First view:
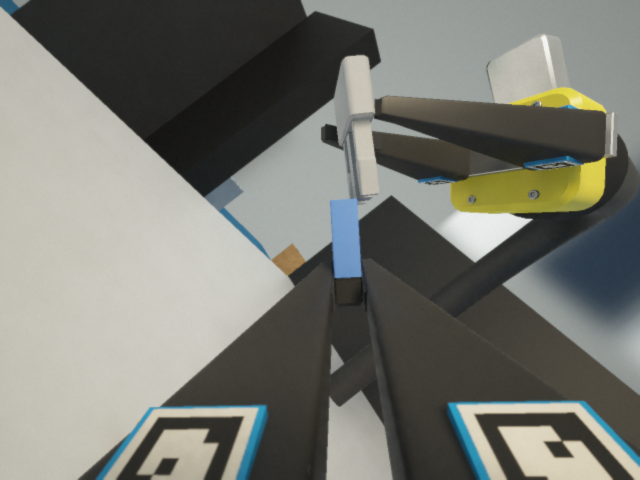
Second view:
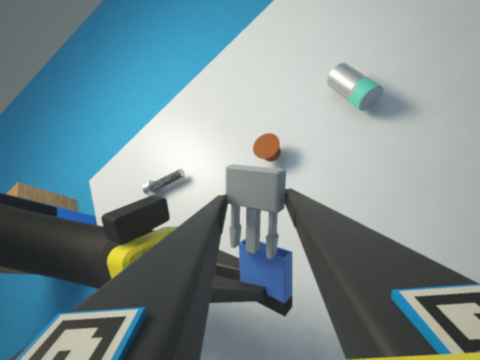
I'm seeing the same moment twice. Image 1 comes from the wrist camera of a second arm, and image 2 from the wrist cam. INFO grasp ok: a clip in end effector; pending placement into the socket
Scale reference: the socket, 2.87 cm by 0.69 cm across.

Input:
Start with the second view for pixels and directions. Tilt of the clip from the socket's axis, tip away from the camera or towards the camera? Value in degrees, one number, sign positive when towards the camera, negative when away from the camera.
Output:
2
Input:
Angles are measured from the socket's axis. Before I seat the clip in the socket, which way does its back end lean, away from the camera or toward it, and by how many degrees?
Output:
Away from the camera, by 2 degrees.
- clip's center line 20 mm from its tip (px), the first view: [357, 148]
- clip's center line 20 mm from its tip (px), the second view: [253, 216]
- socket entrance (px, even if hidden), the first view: [343, 204]
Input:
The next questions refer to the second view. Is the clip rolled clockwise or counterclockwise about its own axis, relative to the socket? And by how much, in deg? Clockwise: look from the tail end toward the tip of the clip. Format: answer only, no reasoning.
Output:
8° counterclockwise
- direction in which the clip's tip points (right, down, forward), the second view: [-0.01, 0.98, 0.21]
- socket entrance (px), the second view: [264, 247]
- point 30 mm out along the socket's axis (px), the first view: [339, 127]
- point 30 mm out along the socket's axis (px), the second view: [262, 197]
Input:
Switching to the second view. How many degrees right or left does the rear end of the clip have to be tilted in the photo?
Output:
3° left.
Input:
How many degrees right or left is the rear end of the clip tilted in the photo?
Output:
3° right.
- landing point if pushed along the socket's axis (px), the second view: [252, 251]
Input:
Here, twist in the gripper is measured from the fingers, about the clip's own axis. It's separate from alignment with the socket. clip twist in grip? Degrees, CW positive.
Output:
+29°
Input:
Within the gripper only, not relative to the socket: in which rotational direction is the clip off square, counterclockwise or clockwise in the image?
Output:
Clockwise
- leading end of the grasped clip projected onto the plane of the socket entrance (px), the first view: [363, 202]
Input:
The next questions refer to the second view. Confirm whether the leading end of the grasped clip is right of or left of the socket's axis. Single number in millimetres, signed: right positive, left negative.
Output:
-6.6
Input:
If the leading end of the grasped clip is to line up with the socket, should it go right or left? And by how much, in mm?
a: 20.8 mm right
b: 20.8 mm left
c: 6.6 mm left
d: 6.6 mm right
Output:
d
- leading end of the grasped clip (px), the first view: [363, 200]
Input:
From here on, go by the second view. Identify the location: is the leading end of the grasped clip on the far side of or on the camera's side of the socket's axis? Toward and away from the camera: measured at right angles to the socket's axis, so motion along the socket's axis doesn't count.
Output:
camera's side
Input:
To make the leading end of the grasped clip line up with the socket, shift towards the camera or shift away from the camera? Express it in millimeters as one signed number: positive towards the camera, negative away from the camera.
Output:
-4.6
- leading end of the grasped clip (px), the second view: [252, 250]
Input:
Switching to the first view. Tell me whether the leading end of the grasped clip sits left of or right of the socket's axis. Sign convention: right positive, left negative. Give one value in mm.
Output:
7.7
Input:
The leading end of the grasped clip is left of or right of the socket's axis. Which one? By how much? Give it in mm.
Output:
7.7 mm right
